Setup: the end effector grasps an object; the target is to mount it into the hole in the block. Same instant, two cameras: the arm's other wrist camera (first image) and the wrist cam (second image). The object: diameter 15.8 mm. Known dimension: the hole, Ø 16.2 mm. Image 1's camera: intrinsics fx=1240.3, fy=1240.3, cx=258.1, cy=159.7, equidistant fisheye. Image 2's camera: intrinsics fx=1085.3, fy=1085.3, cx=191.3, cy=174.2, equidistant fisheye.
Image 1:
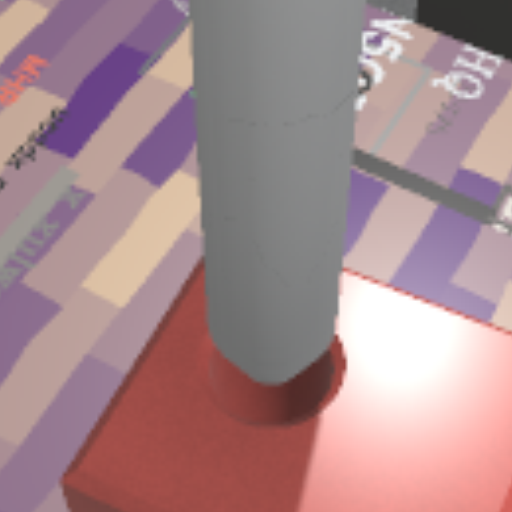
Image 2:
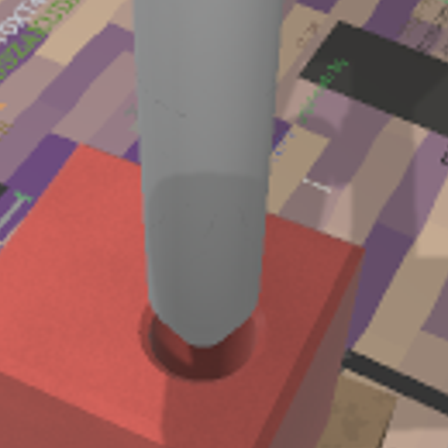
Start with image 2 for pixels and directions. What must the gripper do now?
It's lined up and straight, so guide it straight in.
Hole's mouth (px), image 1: (271, 362)
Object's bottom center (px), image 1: (271, 358)
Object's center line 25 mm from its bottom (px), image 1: (273, 242)
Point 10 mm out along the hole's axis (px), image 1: (272, 320)
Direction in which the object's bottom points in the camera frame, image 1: [0.00, 0.65, 0.76]
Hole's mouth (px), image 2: (202, 329)
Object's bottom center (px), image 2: (203, 324)
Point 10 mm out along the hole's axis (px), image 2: (203, 291)
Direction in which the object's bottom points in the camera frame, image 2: [0.00, 0.65, 0.76]
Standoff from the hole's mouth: 1.0 mm
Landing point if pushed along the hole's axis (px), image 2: (203, 328)
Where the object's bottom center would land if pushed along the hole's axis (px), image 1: (271, 362)
